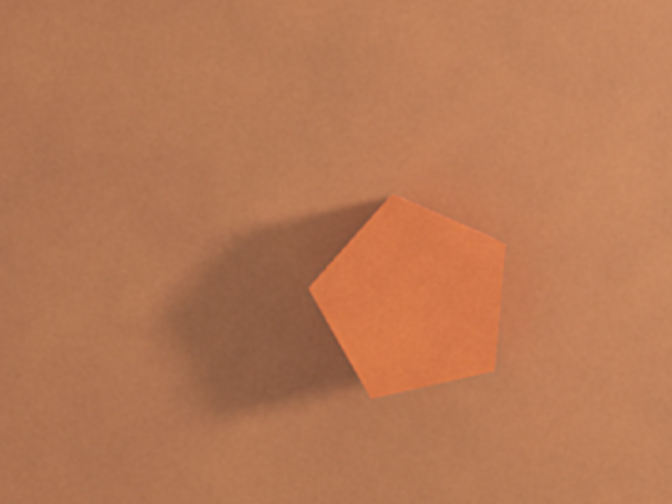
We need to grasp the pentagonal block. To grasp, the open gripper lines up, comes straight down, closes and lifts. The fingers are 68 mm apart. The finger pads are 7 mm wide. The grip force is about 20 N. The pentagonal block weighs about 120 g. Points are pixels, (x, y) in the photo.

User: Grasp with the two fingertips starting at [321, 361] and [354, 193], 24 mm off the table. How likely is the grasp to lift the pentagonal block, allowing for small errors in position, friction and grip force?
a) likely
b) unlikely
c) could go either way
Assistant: b
